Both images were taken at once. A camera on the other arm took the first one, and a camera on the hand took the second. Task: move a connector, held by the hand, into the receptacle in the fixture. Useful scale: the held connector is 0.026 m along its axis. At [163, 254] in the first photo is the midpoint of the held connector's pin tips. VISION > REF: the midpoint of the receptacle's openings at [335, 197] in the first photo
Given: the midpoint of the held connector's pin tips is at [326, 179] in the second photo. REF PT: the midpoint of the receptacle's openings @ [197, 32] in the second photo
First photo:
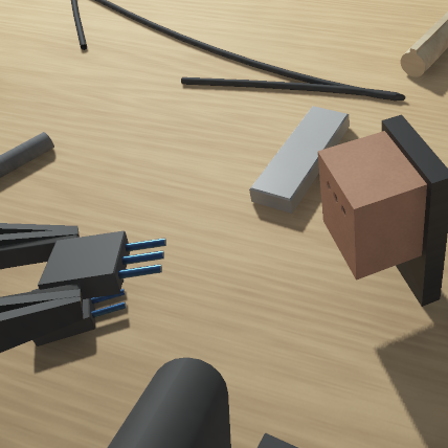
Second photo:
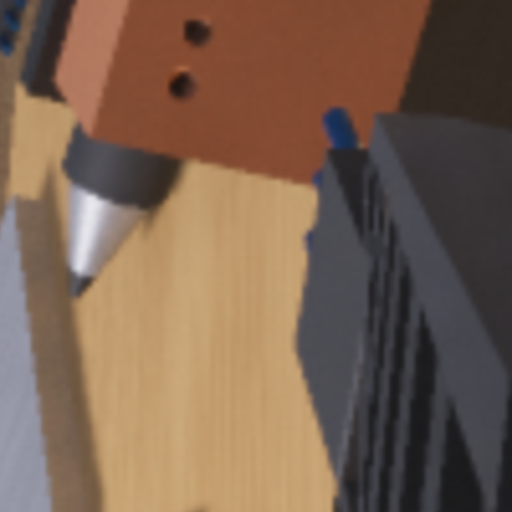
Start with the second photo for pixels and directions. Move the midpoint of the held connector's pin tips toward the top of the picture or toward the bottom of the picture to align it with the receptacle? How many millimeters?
down, 0.1 mm

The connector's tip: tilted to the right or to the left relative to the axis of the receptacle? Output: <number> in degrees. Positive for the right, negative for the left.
4

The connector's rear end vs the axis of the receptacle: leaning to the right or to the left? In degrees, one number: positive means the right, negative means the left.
-4

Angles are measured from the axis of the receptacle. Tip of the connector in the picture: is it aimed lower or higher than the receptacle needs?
higher

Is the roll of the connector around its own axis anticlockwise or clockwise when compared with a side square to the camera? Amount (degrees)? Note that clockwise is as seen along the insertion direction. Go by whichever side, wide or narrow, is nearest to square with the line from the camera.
clockwise, 25°

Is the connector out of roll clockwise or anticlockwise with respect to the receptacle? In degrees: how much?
anticlockwise, 12°

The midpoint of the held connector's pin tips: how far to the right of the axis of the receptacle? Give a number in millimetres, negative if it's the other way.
0.0
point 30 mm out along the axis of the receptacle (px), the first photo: [223, 234]
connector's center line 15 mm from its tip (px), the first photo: [99, 264]
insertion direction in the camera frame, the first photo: [0.92, -0.28, 0.29]
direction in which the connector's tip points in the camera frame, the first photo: [0.98, -0.13, 0.11]
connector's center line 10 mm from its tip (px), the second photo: [352, 251]
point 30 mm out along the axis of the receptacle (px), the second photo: [277, 125]
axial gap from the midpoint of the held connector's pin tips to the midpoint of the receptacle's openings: 44.8 mm
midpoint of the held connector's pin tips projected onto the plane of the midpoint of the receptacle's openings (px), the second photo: [197, 31]
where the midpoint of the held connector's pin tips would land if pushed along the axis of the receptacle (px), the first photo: [335, 197]

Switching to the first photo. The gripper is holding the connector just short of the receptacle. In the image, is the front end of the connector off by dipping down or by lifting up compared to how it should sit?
down
